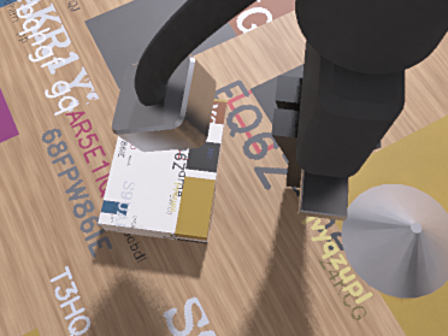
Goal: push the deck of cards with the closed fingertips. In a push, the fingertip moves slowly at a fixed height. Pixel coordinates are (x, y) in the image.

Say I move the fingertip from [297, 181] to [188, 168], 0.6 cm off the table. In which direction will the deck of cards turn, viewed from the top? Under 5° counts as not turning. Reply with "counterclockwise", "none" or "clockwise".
none

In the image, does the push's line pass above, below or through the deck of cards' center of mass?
Through it

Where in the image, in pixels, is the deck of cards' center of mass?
[167, 164]
